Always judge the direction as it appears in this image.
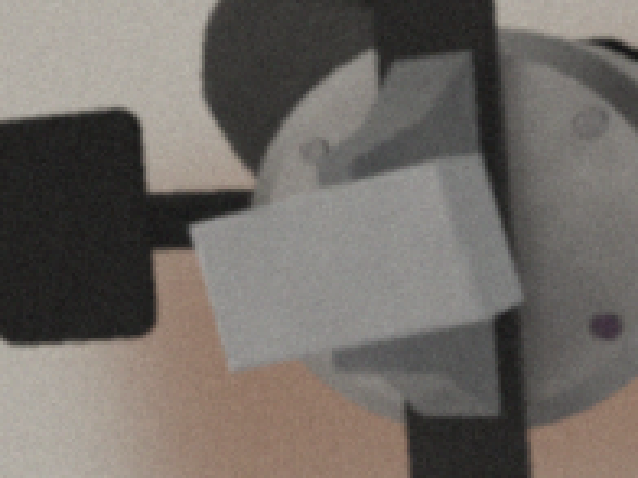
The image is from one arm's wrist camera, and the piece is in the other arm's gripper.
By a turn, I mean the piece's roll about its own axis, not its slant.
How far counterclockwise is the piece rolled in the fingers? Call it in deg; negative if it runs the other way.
+11

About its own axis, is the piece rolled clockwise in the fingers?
No
